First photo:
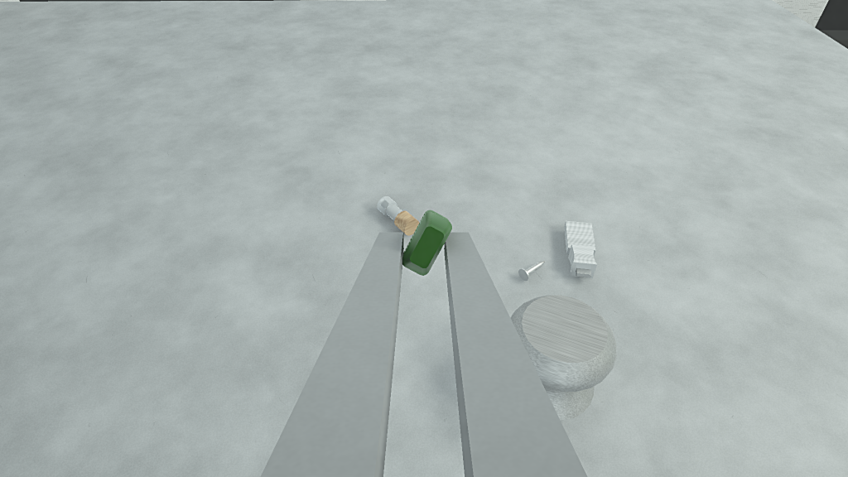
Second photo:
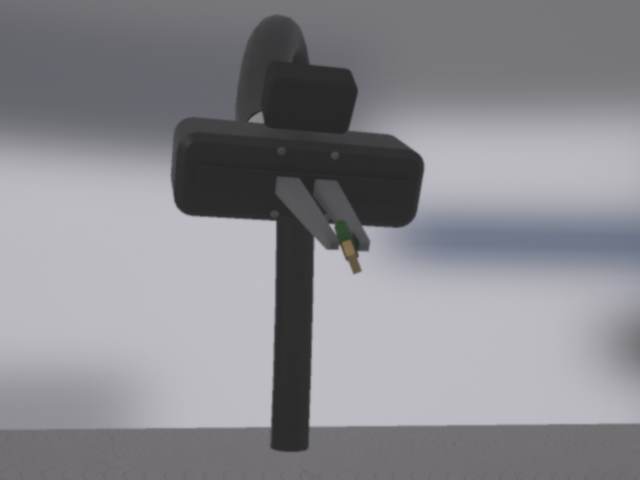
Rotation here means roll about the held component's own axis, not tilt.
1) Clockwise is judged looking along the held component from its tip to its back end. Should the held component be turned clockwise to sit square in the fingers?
Yes

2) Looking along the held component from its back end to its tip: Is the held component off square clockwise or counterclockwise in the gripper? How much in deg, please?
Clockwise, 28°

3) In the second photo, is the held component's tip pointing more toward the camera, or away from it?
Toward
